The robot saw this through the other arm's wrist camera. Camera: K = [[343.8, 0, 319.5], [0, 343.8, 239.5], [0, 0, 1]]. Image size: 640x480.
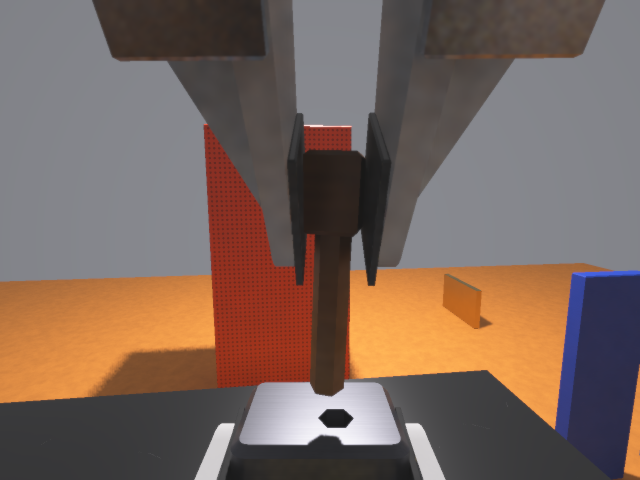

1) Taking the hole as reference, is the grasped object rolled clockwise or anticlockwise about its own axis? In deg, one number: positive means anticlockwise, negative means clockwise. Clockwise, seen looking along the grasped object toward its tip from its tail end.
-12
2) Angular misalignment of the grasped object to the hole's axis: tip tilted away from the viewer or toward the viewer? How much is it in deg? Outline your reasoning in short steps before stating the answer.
If it were straight, the grasped object would be seen about 62° from end-on
It's seen about 57° from end-on
Its tail end leans 62 - 57 = 5° toward the viewer, so its tip points away from the viewer
Answer: 5° away
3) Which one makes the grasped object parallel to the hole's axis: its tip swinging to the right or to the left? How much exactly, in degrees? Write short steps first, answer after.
Tip at (326, 388)
50 mm back along its center line: (335, 177)
If it were straight, that would be at (326, 178)
The difference has a component of 9.0 px to the right
At about 4.49 px/mm, that's 9.0 / 4.49 = 2.0 mm
Its tail end leans asin(2.0 / 50) = 2° that way, so its tip points to the left
Answer: 2° right
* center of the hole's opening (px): (335, 418)
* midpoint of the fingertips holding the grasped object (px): (334, 252)
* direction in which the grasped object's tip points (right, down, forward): [-0.04, 0.98, 0.18]
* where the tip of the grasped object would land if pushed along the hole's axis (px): (326, 420)
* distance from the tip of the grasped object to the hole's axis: 2.5 mm
